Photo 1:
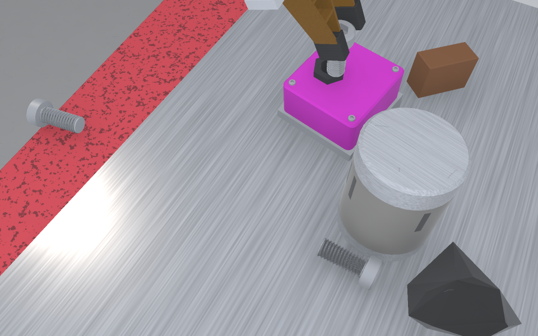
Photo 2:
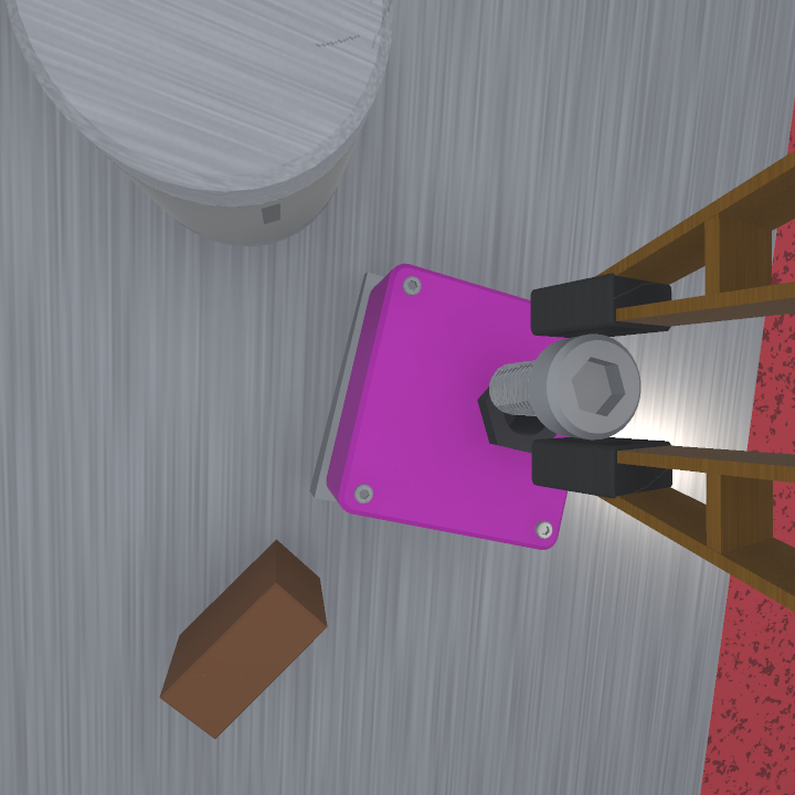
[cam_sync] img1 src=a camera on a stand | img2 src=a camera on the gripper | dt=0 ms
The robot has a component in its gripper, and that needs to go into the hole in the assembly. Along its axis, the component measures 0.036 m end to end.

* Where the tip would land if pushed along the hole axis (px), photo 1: (335, 75)
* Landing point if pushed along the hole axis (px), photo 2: (503, 389)
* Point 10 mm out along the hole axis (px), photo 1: (330, 56)
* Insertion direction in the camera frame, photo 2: [-0.23, 0.00, 0.97]
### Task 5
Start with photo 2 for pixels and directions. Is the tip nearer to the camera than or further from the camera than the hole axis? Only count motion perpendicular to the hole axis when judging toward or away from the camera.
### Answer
Nearer
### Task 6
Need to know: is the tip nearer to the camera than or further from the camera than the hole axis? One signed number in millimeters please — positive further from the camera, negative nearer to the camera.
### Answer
-6.3
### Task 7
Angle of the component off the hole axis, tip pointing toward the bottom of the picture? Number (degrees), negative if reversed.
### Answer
0
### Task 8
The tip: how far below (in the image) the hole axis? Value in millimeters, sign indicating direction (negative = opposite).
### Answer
-5.1
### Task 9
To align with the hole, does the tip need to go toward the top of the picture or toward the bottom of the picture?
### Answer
Down
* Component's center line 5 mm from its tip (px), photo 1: (336, 65)
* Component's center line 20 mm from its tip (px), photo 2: (553, 388)
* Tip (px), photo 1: (335, 70)
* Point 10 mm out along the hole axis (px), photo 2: (547, 411)
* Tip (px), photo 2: (511, 389)
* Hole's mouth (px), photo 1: (329, 66)
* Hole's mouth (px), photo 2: (527, 410)
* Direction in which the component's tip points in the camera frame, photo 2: [-0.23, 0.00, 0.97]
